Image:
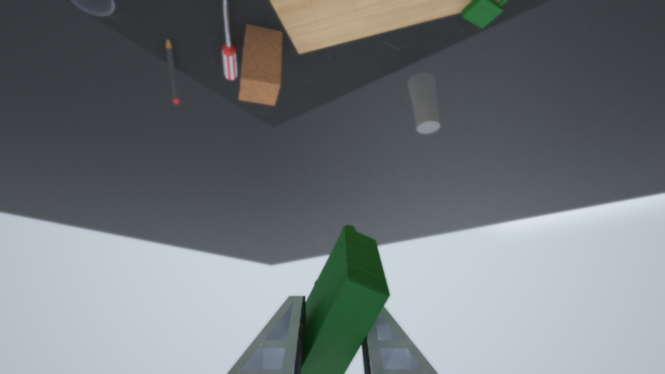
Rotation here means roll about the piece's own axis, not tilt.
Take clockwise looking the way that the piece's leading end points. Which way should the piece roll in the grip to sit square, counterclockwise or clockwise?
counterclockwise
